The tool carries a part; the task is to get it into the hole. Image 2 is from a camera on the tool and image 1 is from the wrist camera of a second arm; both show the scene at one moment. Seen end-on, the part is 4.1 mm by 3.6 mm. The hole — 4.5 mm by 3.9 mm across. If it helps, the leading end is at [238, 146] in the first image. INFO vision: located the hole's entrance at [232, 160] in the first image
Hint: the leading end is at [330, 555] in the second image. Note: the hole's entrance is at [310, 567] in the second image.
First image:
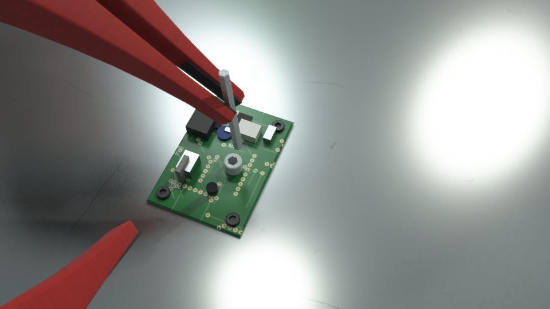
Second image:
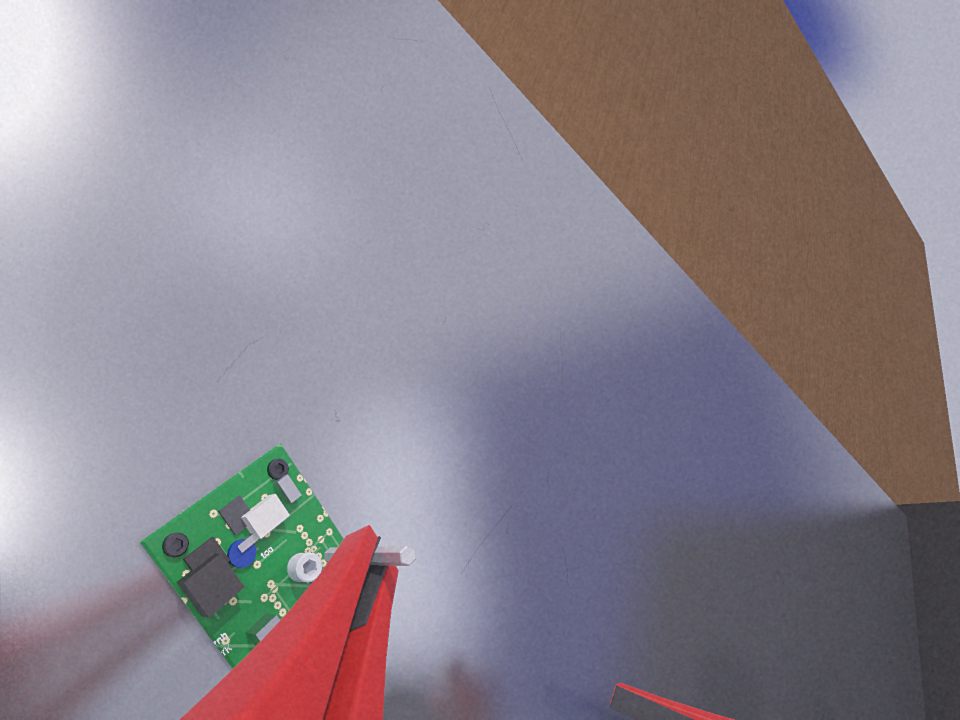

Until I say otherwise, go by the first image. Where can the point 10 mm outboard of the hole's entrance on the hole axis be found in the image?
[231, 148]
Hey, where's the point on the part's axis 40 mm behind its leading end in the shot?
[224, 78]
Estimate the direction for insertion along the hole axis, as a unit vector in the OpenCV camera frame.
[0.00, 0.50, 0.87]
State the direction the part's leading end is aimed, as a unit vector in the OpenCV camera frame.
[0.06, 0.58, 0.82]
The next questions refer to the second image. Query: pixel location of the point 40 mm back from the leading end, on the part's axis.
[401, 555]
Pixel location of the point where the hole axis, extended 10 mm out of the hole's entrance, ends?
[327, 567]
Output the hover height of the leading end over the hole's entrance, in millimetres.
10.3 mm
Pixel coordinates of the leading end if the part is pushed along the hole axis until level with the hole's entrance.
[312, 555]
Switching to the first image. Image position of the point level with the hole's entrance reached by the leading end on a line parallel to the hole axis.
[239, 158]
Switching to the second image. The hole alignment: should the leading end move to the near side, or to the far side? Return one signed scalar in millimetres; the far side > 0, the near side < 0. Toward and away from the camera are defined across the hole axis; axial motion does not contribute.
-0.5
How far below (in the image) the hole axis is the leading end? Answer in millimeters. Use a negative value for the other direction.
-3.0
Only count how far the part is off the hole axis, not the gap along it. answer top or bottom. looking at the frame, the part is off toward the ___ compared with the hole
top
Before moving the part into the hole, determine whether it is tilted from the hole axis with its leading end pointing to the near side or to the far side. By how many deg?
far side, 6°
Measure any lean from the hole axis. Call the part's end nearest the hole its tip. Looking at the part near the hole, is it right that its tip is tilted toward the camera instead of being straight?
No
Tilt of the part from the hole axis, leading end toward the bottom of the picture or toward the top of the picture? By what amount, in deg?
0°
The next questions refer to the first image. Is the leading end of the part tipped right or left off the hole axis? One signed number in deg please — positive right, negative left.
2
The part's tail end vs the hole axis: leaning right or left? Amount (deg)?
left, 2°
